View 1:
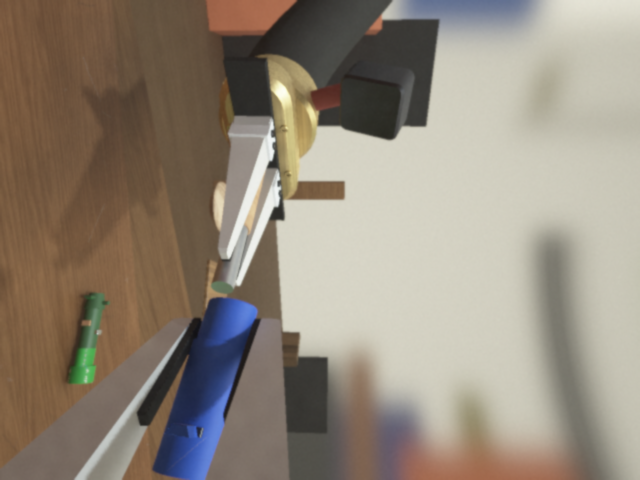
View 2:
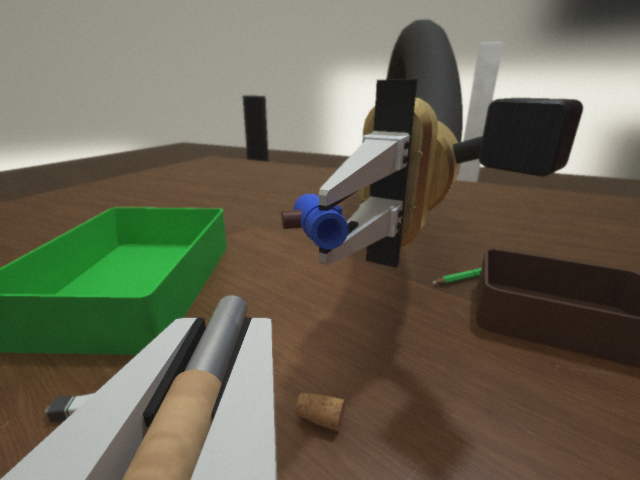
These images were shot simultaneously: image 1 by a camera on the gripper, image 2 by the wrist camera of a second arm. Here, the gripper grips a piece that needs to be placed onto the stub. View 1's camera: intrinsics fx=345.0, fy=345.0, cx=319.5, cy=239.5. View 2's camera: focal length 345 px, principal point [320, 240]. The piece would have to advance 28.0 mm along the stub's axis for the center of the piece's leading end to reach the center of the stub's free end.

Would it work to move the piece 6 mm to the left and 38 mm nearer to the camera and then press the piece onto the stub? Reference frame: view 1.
Not yet. That move goes the wrong way. Tilt the piece's back end 13° nearer to the camera, pivoting on its leading end. Shift the piece 6 mm to the left and 38 mm further from the camera. Then push it straight on.
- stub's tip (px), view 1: [222, 287]
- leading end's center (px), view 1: [233, 305]
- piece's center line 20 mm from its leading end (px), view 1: [215, 371]
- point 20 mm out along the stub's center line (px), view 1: [210, 329]
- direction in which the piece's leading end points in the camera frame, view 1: [0.15, -0.87, 0.47]
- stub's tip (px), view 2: [232, 308]
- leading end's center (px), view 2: [329, 231]
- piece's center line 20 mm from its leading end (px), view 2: [319, 220]
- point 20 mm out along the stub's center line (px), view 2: [244, 280]
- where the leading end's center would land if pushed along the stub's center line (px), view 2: [332, 261]
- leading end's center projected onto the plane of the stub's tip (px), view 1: [249, 239]

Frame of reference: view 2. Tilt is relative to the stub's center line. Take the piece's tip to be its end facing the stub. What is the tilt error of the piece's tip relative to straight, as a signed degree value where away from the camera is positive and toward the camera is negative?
-9°

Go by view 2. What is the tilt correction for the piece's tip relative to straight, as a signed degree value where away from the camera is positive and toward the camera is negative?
+9°
